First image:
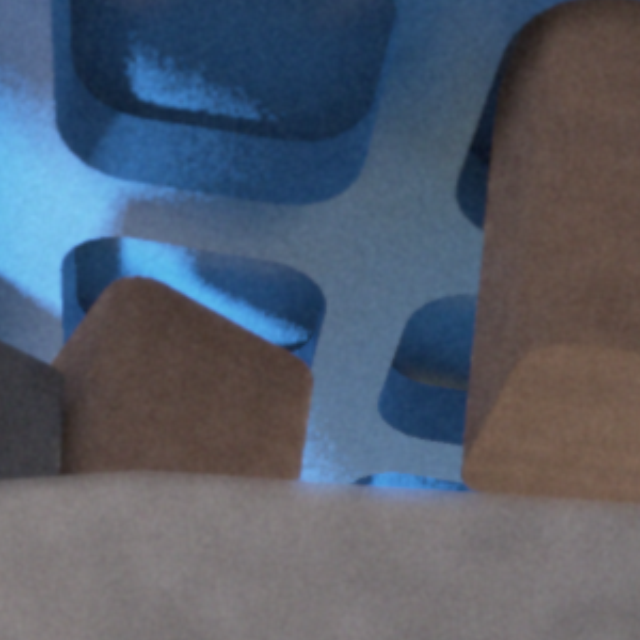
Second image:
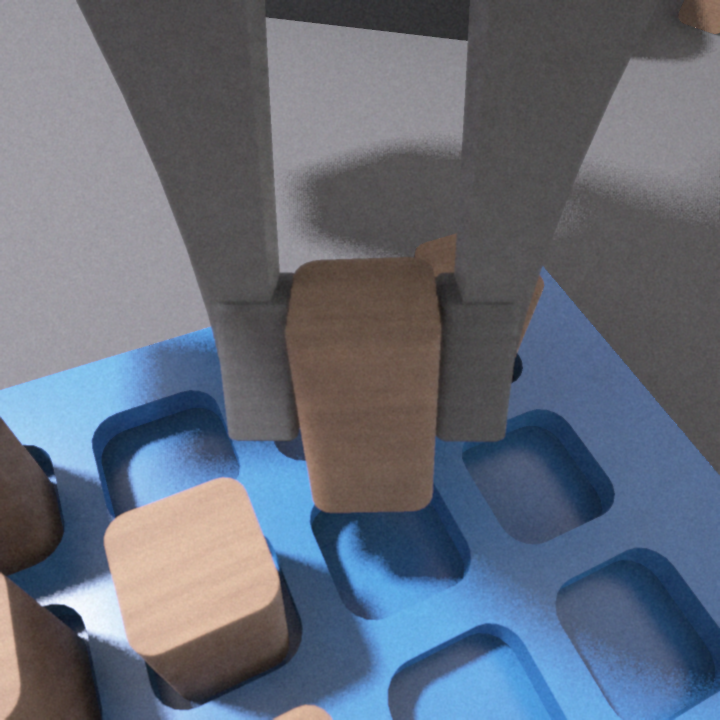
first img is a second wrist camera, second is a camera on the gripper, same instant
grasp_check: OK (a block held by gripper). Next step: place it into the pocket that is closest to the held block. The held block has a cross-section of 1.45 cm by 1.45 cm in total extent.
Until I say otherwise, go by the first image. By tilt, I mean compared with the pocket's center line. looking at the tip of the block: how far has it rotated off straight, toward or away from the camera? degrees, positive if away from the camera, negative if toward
+12°
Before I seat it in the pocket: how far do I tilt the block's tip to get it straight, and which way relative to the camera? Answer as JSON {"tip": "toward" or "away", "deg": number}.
{"tip": "toward", "deg": 12}
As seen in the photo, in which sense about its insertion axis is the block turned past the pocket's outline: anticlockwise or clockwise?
clockwise
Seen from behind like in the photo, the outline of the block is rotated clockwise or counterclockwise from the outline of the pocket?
clockwise
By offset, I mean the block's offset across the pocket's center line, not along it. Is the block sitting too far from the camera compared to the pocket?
No
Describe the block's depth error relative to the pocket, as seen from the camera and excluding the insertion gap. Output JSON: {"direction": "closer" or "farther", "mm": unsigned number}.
{"direction": "closer", "mm": 7}
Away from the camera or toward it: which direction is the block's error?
Toward the camera.
